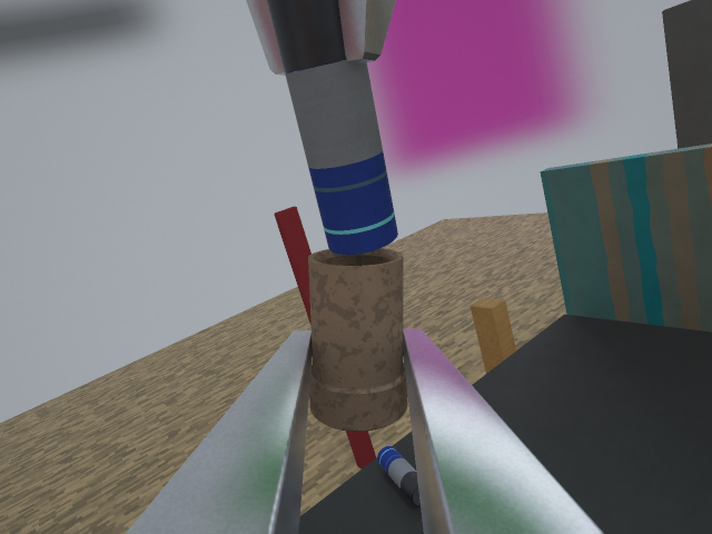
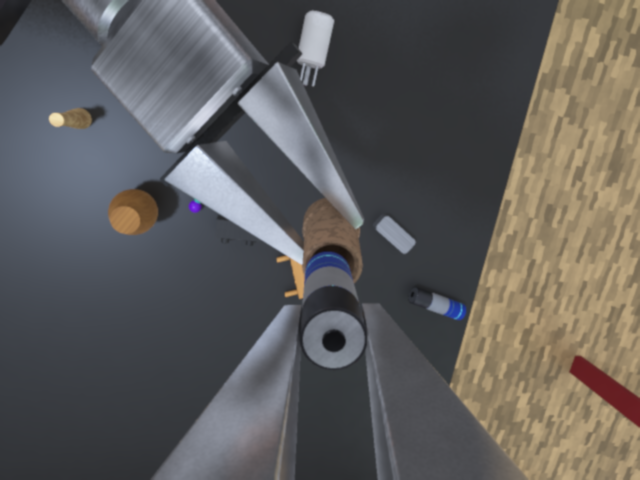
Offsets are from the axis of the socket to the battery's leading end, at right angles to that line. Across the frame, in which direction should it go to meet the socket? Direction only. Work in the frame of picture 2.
right

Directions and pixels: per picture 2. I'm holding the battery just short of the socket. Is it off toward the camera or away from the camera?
It's off away from the camera.

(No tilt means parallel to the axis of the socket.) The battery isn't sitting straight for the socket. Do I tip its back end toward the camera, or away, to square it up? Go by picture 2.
Away

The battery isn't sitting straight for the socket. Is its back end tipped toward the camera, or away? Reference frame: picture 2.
Toward

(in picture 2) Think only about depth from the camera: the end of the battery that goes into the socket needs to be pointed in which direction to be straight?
Toward the camera

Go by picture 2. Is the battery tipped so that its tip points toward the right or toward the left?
Its tip points toward the left.

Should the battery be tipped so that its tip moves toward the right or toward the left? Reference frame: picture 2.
Its tip should move toward the right.
